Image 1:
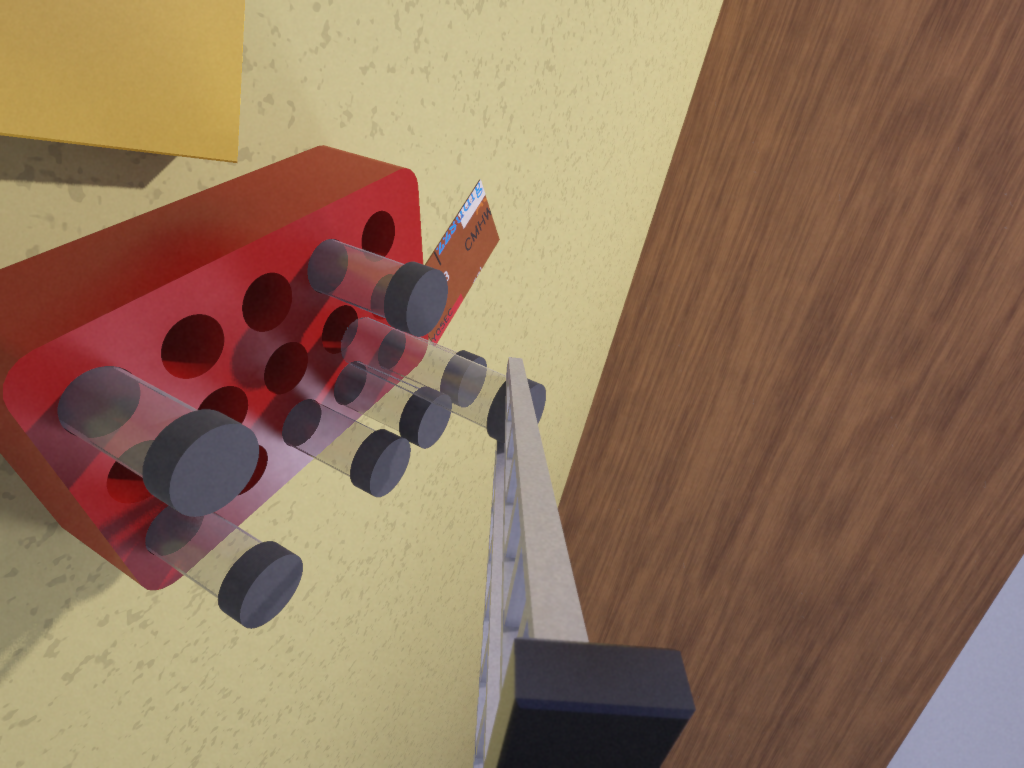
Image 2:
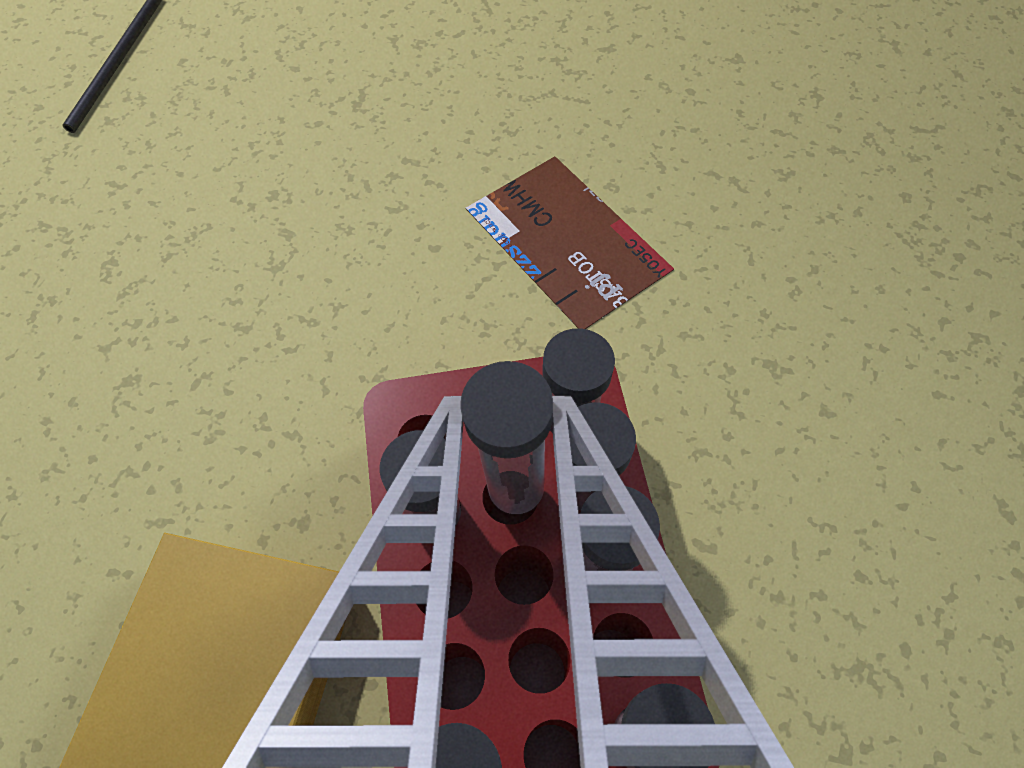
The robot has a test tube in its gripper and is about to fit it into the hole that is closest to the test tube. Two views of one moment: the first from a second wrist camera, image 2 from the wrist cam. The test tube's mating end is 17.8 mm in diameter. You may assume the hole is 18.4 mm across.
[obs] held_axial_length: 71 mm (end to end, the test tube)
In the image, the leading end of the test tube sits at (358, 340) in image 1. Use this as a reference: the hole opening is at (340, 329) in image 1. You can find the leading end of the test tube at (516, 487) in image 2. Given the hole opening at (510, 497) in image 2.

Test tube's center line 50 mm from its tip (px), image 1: (471, 391)
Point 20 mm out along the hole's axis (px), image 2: (509, 475)
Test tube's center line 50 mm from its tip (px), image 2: (510, 434)
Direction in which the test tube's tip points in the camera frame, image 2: [0.04, 0.40, 0.92]
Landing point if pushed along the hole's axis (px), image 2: (516, 494)
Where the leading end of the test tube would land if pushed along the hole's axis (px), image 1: (342, 333)
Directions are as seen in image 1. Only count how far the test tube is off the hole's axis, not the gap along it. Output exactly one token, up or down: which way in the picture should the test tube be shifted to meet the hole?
up
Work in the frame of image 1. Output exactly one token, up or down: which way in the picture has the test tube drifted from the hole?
down
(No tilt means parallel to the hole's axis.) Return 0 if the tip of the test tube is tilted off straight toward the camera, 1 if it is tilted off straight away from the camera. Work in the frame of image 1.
1
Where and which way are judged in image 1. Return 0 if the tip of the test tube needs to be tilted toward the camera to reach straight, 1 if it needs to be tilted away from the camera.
0
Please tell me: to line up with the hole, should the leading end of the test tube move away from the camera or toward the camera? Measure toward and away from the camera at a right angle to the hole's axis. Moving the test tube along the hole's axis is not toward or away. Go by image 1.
Toward
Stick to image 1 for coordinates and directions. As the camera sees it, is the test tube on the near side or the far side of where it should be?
the far side
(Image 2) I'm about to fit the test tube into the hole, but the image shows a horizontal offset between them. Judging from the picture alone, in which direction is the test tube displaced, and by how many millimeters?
Right, 2.0 mm.
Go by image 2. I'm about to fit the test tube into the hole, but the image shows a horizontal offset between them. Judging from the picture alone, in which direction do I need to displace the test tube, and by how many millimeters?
Left, 2.0 mm.
